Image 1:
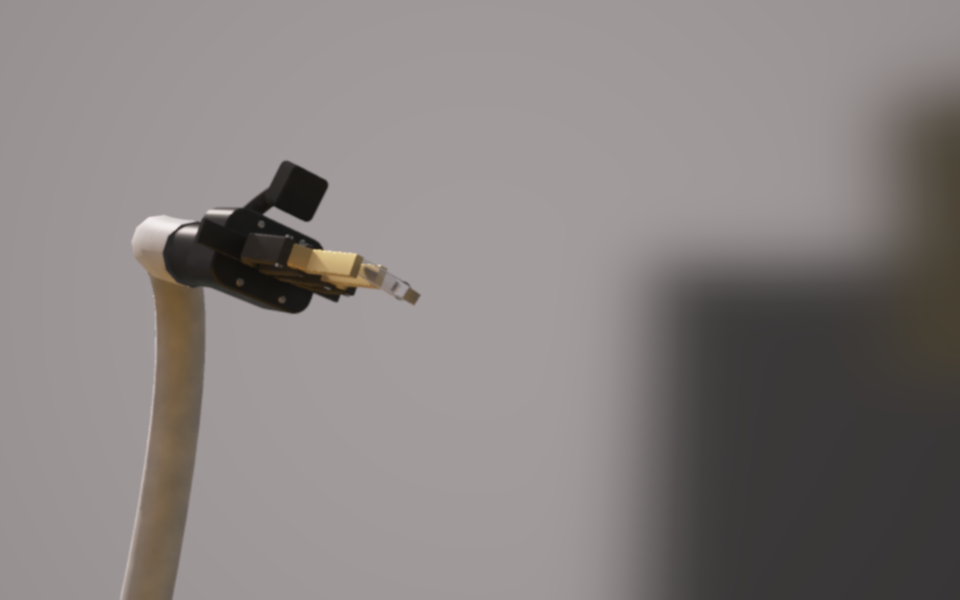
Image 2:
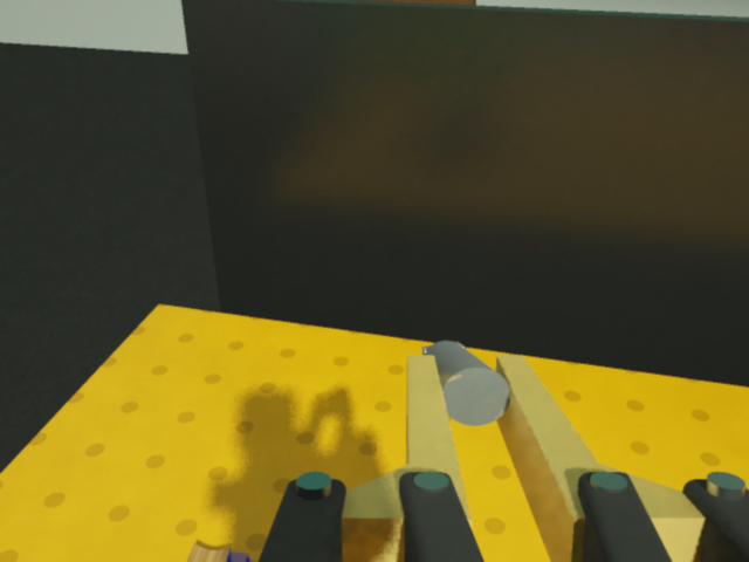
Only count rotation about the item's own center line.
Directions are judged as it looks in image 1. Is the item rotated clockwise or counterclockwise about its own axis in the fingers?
clockwise

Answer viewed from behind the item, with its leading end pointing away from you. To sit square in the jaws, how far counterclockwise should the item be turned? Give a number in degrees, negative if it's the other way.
-7

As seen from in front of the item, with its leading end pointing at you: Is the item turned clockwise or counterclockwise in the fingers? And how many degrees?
clockwise, 7°

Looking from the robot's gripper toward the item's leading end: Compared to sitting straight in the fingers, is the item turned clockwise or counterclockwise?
counterclockwise
